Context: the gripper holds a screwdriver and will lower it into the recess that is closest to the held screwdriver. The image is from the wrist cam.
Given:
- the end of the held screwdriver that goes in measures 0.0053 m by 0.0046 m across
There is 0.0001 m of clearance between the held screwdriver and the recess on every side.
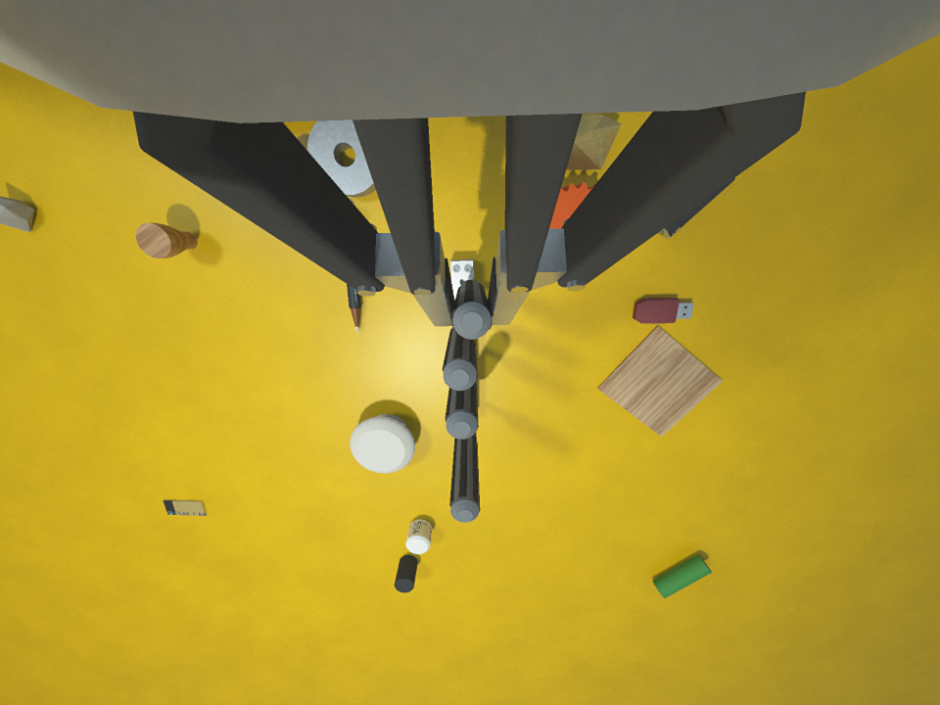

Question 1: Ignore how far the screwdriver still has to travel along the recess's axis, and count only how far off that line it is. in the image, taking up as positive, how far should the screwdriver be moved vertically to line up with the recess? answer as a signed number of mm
-1.1 mm
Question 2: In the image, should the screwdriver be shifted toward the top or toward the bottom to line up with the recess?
Toward the bottom
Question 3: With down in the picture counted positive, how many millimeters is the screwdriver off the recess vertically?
-1.1 mm
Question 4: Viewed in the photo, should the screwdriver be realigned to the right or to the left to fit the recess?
Left
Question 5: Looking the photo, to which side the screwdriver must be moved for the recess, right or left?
Left
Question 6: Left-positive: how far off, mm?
-5.4 mm
